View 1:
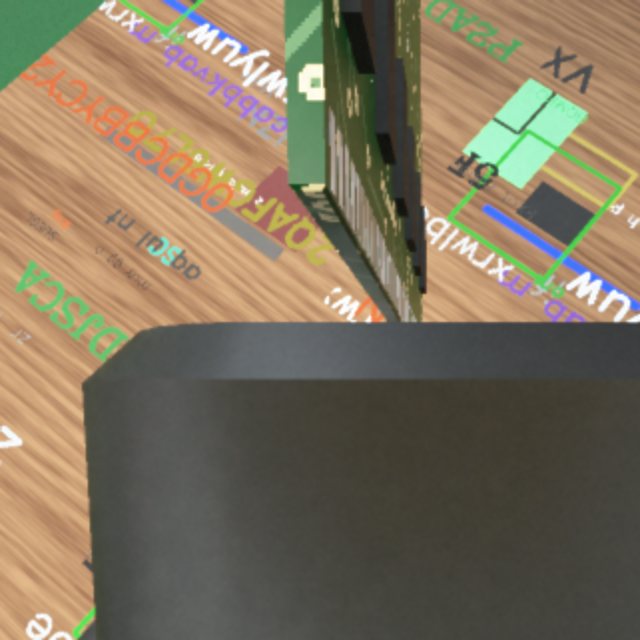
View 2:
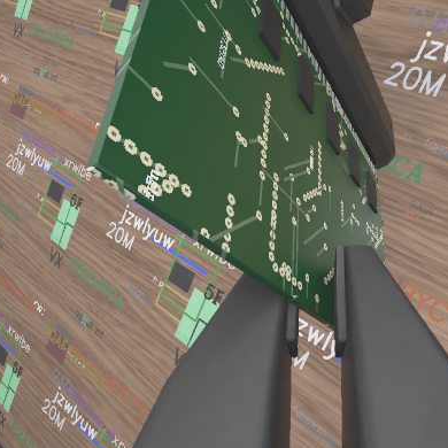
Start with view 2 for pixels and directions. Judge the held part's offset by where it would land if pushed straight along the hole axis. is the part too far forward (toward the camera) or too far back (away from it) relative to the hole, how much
too far forward, 2.4 mm
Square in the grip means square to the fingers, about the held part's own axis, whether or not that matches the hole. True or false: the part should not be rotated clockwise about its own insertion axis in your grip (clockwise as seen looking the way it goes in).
False
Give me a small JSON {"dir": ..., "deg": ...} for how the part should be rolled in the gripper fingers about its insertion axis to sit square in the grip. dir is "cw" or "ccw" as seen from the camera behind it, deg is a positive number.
{"dir": "cw", "deg": 27}
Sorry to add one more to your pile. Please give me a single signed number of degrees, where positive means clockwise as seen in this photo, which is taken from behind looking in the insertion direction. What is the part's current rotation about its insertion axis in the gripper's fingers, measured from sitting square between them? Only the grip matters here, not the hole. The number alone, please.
-27
